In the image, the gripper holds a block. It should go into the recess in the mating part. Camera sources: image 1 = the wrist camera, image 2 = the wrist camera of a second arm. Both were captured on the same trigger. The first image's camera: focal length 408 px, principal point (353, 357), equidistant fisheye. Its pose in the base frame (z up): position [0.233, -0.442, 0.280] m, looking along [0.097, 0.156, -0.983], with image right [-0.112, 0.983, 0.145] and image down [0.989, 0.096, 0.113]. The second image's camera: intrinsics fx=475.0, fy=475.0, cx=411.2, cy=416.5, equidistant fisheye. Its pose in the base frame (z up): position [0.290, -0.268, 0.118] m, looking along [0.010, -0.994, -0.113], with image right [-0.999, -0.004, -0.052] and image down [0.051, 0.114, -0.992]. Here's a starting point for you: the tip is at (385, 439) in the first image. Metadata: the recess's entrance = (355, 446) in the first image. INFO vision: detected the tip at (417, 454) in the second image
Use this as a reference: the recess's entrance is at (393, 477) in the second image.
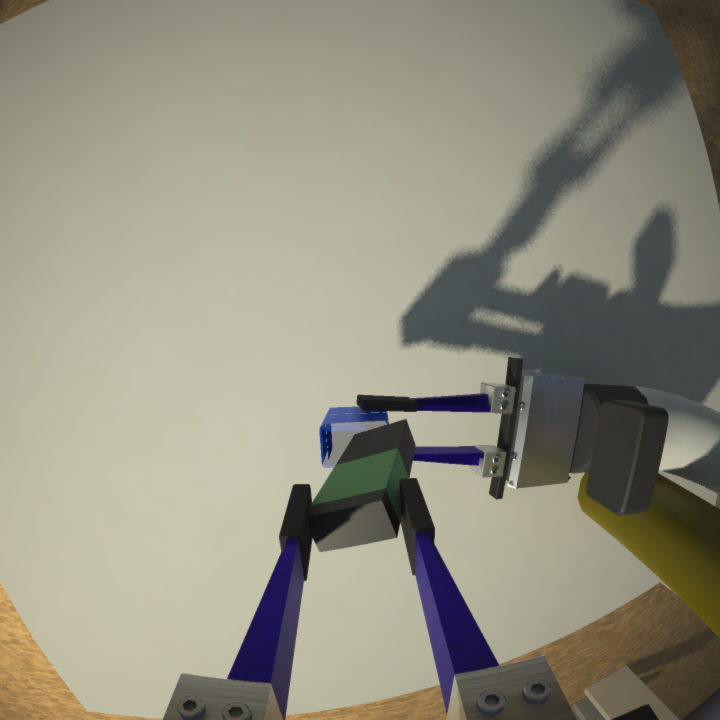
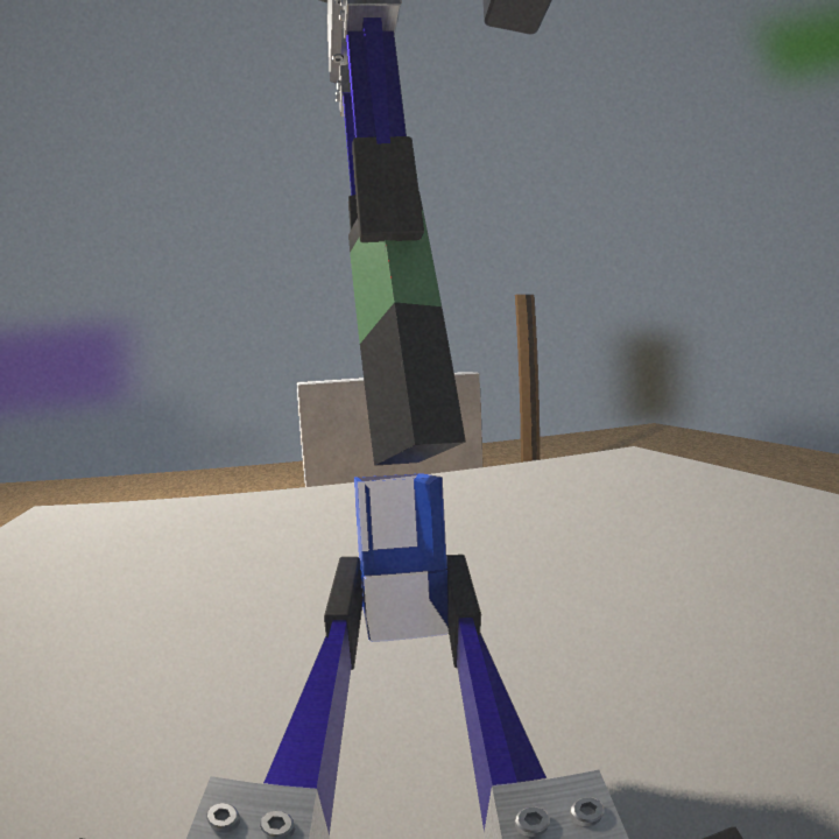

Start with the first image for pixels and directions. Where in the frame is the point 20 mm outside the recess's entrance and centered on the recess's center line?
(353, 459)
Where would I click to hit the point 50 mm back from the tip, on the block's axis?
(366, 486)
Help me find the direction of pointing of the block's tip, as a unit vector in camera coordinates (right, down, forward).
[0.21, -0.16, 0.96]
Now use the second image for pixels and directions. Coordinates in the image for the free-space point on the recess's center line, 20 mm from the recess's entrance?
(390, 410)
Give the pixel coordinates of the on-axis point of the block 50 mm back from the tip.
(393, 289)
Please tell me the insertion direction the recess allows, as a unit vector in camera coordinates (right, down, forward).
[0.06, 0.99, -0.09]
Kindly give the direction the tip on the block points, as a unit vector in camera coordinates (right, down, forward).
[0.14, 0.96, -0.24]
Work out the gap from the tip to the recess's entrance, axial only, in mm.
6.2 mm
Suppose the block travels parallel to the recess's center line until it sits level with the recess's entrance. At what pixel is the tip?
(418, 478)
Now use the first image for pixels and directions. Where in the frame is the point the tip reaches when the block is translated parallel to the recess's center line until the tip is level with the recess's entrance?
(384, 436)
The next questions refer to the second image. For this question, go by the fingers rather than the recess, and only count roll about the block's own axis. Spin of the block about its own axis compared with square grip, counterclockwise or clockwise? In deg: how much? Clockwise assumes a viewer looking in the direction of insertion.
counterclockwise, 18.0 deg
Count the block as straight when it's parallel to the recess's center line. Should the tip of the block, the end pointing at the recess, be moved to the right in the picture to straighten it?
No
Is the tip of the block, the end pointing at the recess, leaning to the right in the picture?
Yes
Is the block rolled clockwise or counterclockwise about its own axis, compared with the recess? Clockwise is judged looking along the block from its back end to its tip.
counterclockwise
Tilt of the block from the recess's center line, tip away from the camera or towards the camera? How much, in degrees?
towards, 8.9 deg
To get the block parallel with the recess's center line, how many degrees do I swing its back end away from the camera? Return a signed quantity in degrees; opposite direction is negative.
-8.9
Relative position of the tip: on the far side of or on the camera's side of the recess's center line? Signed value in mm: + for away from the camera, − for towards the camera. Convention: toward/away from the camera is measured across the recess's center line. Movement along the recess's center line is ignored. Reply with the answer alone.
-14.4
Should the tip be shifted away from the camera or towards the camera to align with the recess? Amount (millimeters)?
away, 14.4 mm
